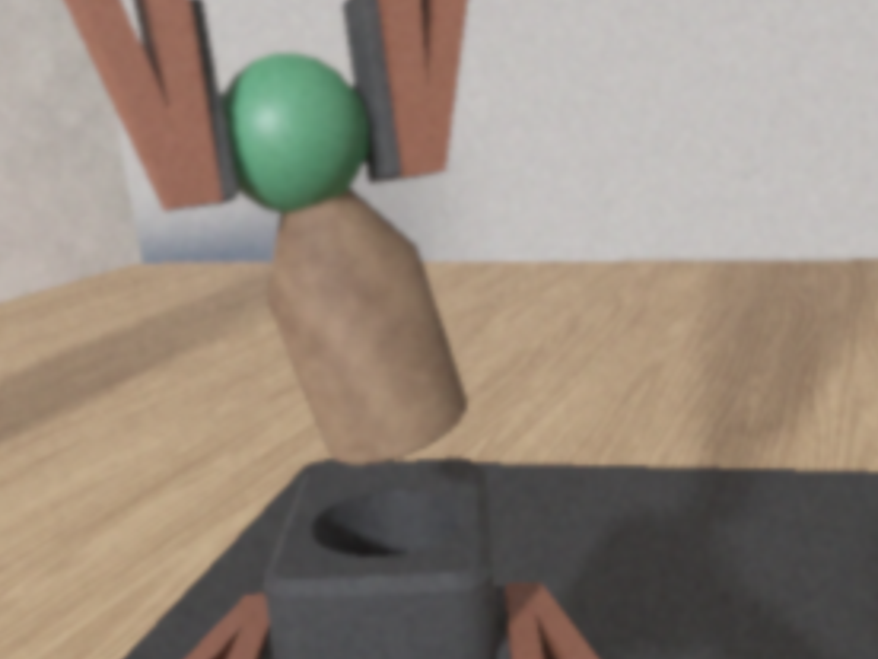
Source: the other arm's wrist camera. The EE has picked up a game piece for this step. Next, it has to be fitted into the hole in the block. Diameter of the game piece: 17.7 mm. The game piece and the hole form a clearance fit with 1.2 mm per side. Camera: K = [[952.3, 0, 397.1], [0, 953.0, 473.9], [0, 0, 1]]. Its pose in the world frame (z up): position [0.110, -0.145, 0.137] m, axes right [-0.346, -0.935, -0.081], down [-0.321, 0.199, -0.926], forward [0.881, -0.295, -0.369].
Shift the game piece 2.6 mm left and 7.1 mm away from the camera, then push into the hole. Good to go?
Not yet. Tilt the game piece's rear end 14° right and 4° away from the camera, pivoting on its leading end. Then make that move, and guide it straight in.
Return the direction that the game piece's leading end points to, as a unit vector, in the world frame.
[0.00, -0.26, -0.97]
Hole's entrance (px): (385, 521)
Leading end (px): (398, 427)
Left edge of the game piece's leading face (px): (332, 448)
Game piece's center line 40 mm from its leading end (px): (272, 84)
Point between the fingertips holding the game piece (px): (306, 191)
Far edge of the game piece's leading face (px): (394, 401)
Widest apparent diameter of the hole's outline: 152 px
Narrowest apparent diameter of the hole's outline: 65 px
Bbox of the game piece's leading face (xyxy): [332, 394, 465, 464]
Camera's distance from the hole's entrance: 12.6 cm
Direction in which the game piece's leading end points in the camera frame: [0.32, 0.85, 0.43]
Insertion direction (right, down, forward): [0.08, 0.92, 0.38]
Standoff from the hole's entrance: 15.5 mm
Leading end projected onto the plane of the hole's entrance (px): (408, 543)
